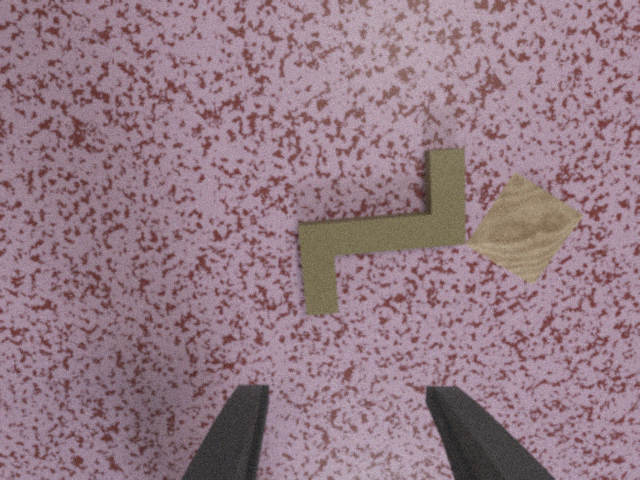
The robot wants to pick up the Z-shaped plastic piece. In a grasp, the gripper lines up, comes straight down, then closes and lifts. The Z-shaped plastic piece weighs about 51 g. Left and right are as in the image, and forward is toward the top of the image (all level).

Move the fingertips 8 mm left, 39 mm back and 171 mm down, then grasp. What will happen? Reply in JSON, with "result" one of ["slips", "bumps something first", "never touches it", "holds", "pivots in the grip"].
{"result": "holds"}

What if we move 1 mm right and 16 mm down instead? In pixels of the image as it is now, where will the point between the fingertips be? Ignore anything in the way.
(345, 363)

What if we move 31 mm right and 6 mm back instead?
(461, 410)

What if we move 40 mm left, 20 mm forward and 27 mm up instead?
(149, 380)
